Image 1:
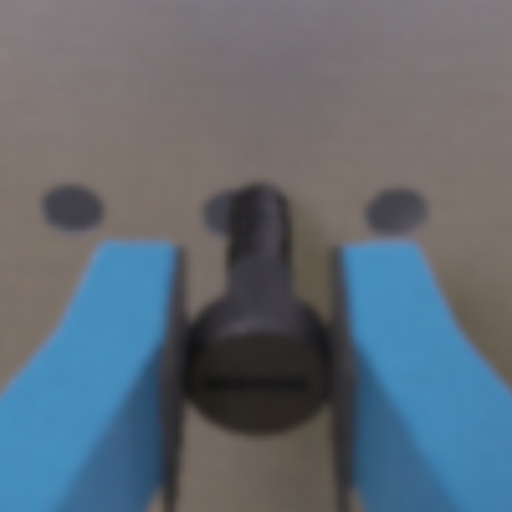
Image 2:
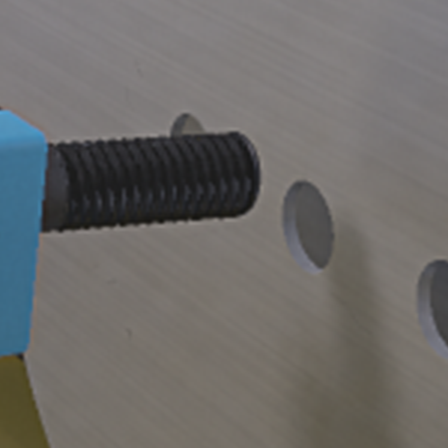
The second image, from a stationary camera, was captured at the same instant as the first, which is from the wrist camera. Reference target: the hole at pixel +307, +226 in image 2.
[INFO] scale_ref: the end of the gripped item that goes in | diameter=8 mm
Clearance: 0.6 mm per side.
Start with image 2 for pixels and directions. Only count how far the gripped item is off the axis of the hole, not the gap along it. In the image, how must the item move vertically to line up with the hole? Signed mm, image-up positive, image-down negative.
-6 mm
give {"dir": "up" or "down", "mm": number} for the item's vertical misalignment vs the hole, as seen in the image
{"dir": "up", "mm": 6}
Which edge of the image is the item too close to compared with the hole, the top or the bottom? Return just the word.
top
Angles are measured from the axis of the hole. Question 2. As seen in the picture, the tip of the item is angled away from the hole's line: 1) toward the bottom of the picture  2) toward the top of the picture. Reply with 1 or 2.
1
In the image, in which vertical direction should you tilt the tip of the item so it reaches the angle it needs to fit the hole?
Up
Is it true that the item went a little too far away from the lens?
No
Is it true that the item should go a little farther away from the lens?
Yes
